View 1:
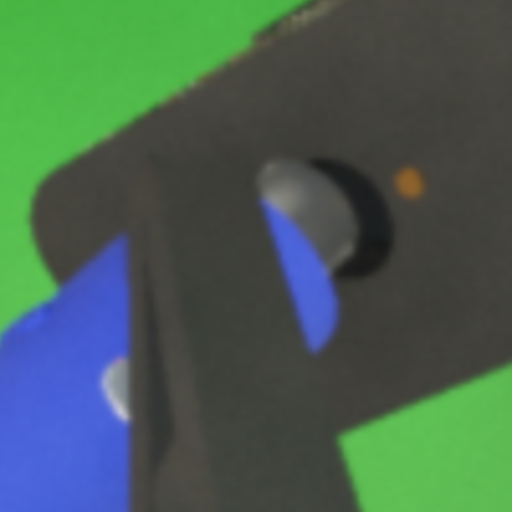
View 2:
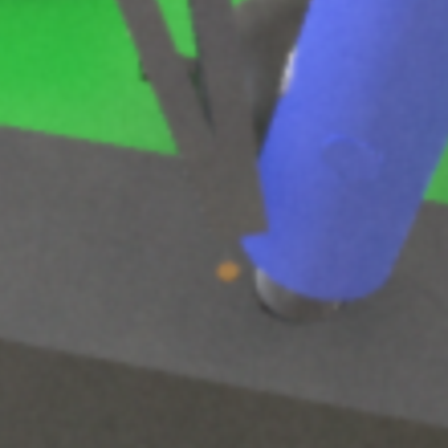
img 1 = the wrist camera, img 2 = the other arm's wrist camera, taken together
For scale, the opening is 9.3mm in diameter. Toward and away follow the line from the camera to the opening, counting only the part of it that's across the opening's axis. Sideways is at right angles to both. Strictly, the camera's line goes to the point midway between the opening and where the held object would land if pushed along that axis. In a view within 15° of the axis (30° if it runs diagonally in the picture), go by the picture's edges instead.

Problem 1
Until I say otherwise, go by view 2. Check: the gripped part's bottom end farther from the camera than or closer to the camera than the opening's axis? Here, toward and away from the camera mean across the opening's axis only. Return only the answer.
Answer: Closer

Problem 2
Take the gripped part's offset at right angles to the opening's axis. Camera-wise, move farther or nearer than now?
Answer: Farther

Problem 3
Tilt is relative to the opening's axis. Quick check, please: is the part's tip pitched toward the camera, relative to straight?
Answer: Yes

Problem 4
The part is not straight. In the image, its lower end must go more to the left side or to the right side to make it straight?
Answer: right

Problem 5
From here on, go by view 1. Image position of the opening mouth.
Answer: x=336, y=219

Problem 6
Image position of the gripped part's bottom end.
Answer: x=312, y=206

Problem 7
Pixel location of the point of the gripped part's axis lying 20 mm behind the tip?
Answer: x=126, y=379

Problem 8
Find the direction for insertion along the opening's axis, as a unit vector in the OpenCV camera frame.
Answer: [0.57, -0.37, 0.73]

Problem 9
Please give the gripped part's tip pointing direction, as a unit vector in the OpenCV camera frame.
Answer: [0.66, -0.56, 0.50]

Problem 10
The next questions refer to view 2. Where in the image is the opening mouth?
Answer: x=301, y=287

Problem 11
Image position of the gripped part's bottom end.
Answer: x=297, y=291

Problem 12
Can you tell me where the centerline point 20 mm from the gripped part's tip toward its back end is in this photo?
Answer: x=357, y=135

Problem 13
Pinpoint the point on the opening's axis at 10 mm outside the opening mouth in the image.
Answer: x=297, y=214

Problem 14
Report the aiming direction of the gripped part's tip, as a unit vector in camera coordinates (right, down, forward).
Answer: [-0.29, 0.62, 0.73]

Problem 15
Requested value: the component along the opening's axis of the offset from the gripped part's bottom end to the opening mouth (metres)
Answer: 0.0014

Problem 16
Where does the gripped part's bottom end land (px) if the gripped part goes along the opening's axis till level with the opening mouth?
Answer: x=298, y=300

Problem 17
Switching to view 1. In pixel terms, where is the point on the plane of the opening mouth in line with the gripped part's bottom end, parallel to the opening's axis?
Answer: x=322, y=199

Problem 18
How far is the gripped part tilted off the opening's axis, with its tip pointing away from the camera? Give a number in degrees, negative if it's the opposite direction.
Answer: -17

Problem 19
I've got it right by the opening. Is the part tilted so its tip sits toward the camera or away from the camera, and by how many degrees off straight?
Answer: Tip toward the camera, 17°

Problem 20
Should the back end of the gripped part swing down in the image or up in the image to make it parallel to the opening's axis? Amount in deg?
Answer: 5° up

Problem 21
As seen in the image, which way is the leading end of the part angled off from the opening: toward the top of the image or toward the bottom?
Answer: top
